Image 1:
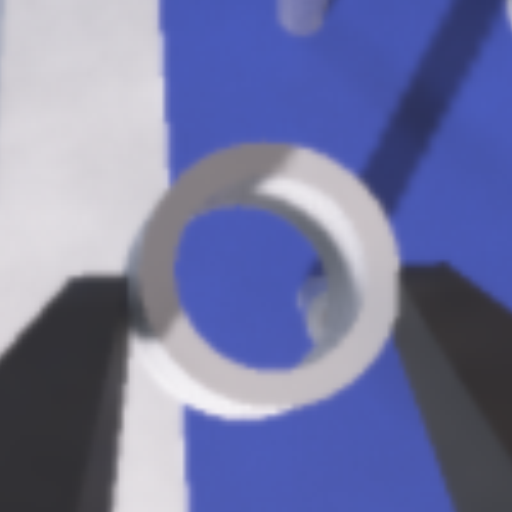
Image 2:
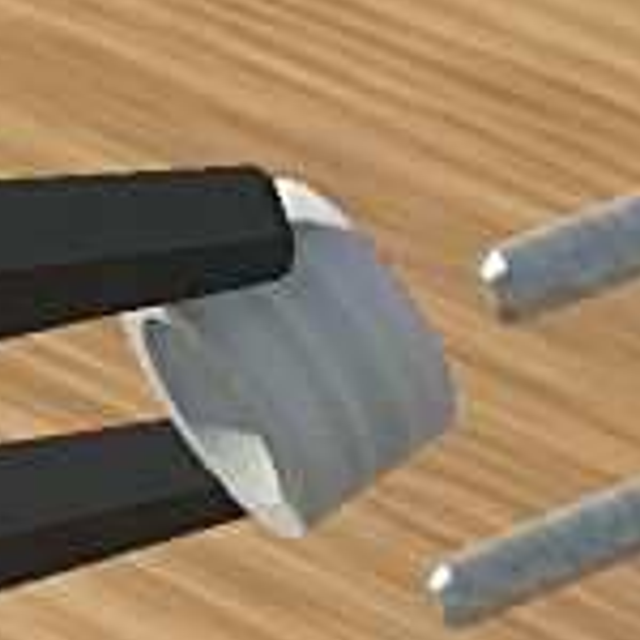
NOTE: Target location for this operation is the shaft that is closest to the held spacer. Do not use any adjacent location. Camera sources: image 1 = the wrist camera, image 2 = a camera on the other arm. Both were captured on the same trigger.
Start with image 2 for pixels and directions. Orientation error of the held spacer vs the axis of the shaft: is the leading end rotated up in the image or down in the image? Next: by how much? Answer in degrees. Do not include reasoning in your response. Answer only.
14° up
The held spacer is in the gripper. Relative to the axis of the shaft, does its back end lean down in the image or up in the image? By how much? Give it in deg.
14° down
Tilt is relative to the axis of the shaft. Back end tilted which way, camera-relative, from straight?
Away from the camera.
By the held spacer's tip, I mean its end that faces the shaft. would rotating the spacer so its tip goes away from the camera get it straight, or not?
yes
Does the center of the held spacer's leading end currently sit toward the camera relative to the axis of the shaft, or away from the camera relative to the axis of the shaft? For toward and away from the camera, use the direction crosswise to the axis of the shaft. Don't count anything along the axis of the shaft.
Toward
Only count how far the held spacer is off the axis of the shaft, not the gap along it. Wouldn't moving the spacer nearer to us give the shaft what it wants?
No
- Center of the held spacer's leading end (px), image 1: (241, 293)
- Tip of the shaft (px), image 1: (340, 321)
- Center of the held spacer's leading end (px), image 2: (361, 305)
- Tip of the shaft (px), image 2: (483, 294)
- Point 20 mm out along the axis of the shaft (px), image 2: (259, 379)
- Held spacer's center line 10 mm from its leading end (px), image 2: (254, 380)
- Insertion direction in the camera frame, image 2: [0.89, -0.32, 0.34]
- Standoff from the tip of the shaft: 14.1 mm
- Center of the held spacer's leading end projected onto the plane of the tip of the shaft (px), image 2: (523, 244)
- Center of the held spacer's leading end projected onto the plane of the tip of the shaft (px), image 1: (244, 289)
